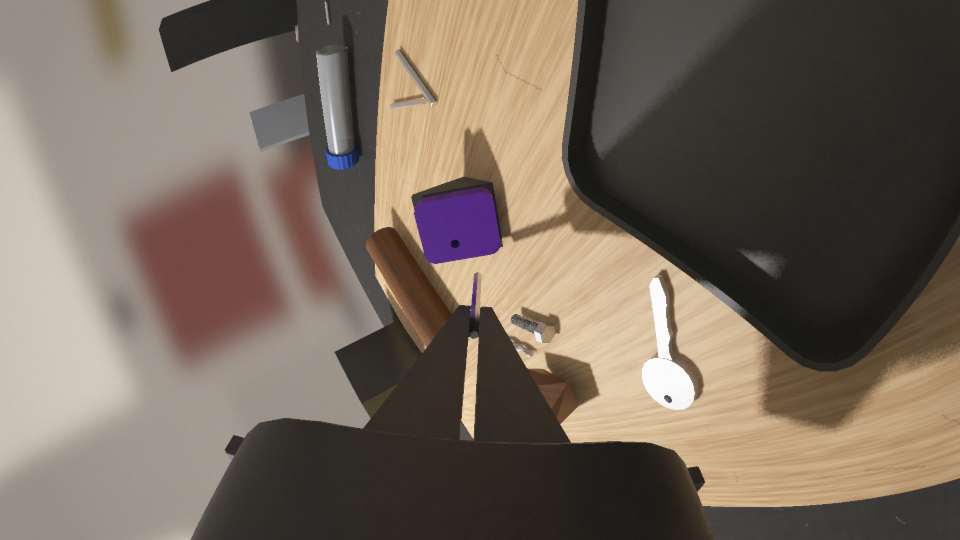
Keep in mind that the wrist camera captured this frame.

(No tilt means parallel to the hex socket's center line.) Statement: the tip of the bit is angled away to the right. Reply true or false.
true
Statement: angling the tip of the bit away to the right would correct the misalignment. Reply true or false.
false
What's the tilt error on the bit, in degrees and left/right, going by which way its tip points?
4° right
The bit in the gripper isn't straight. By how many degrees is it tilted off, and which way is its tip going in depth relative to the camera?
3°, tip away from the camera
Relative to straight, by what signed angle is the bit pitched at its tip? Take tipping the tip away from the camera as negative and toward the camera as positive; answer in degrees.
-3°
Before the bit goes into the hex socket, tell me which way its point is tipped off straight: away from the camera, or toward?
Away
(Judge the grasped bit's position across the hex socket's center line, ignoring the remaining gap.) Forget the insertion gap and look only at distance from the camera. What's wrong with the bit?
Too far from the camera.
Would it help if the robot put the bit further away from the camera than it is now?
No
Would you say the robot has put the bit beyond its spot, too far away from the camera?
Yes
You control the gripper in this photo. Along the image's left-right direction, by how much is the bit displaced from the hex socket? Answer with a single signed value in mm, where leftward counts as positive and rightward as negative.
-10.6 mm
